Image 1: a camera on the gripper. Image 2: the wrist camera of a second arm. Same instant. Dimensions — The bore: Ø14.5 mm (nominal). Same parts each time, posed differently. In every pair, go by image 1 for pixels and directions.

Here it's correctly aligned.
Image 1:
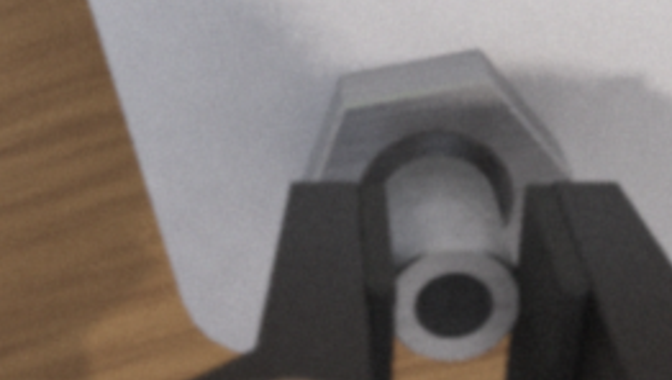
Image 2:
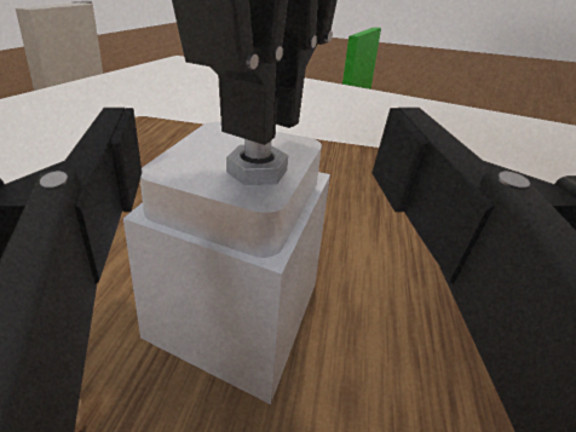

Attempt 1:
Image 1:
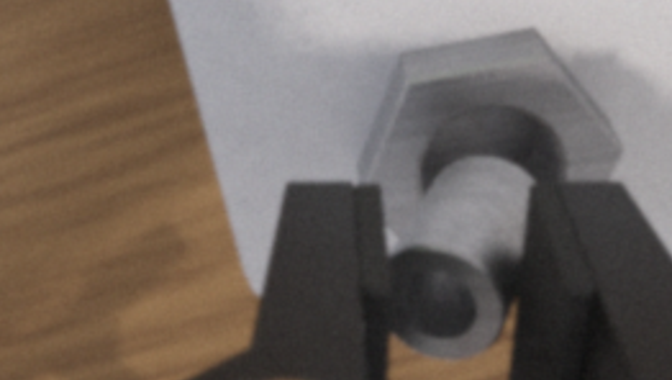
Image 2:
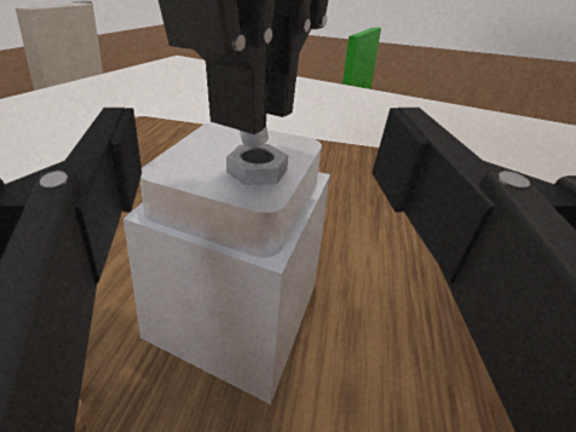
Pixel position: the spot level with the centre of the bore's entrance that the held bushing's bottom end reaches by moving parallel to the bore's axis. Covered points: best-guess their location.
(475, 170)
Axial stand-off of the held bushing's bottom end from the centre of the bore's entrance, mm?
8.9 mm
